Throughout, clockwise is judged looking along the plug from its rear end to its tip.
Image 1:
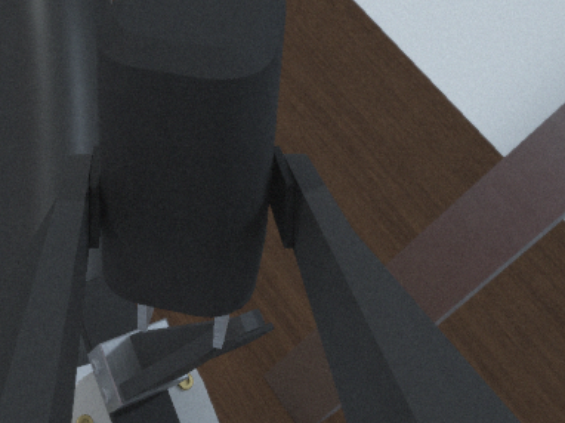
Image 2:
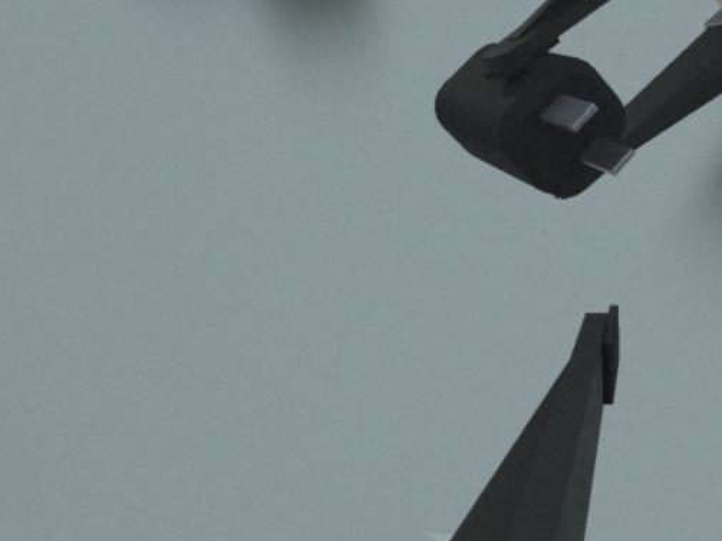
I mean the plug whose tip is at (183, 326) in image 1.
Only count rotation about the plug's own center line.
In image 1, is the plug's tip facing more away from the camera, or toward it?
away

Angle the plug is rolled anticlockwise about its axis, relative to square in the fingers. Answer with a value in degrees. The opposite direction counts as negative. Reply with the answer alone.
-15.1

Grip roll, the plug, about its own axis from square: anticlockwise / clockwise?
clockwise
